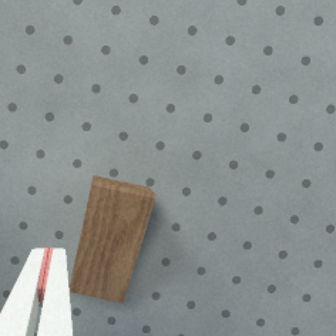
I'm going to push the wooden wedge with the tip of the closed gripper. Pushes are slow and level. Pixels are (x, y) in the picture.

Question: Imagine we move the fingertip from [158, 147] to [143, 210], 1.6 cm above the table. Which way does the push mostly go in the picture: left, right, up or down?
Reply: down

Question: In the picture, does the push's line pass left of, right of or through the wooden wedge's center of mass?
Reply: Right of it

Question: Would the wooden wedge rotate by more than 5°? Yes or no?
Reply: Yes
